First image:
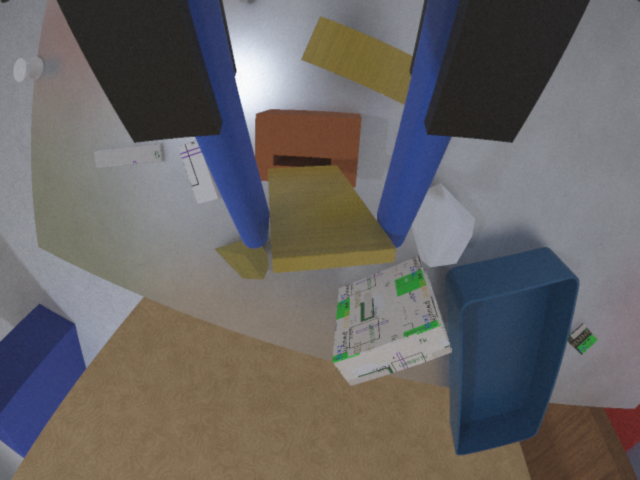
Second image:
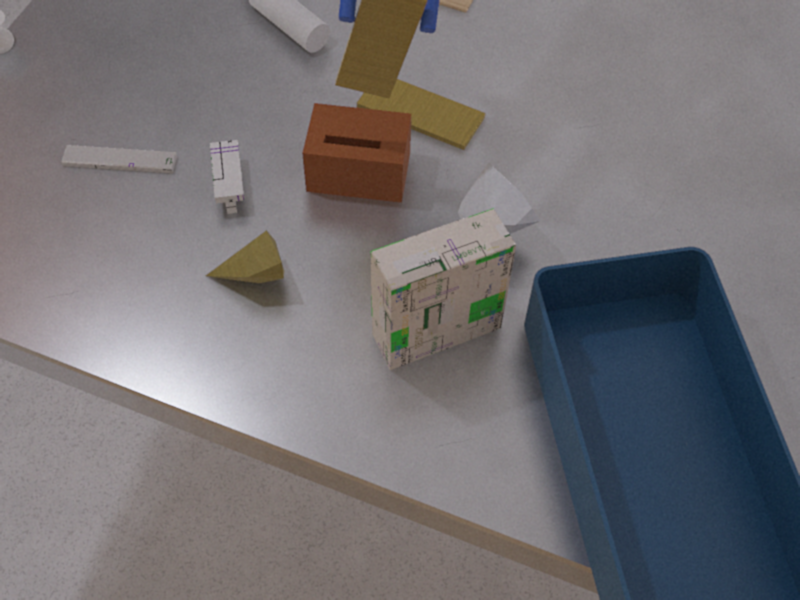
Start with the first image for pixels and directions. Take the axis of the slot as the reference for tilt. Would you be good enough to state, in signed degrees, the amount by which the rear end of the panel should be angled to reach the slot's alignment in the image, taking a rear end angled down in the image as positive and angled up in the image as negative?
-2°
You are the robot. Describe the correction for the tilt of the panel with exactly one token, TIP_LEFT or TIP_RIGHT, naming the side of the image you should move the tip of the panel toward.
TIP_RIGHT
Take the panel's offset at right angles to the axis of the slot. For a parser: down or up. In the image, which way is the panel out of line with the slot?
up
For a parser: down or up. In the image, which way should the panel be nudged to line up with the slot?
down
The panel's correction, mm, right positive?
-6.9 mm
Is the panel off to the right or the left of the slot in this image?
The right
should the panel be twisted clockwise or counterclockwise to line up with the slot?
clockwise
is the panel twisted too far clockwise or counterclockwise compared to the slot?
counterclockwise
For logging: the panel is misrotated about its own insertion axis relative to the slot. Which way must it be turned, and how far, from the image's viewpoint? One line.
clockwise 3 degrees
